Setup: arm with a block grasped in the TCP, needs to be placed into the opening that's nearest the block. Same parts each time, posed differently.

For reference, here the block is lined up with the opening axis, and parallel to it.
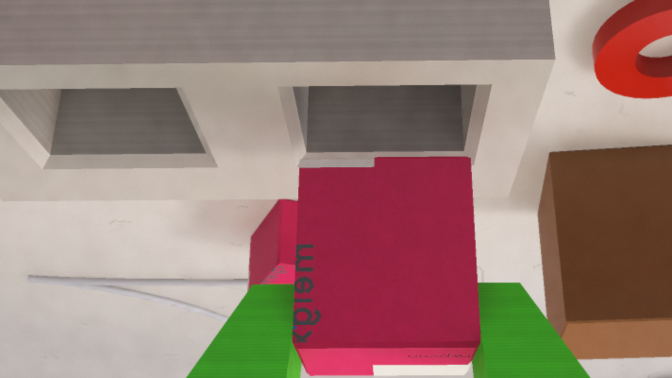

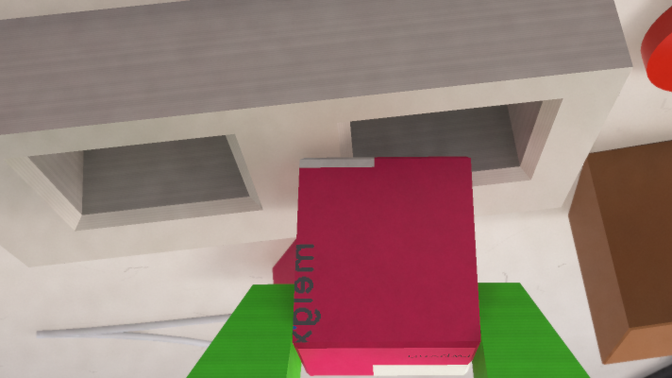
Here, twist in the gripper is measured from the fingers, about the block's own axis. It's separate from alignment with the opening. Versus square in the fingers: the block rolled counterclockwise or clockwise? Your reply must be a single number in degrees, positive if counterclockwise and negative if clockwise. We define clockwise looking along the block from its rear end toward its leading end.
0
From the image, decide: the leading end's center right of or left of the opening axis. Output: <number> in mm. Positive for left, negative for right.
10.5
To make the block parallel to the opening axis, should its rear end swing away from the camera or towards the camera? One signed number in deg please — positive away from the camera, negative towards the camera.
1
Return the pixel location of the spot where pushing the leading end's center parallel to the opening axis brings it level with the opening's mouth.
[384, 173]
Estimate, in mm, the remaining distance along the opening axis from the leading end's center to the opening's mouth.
1.8 mm
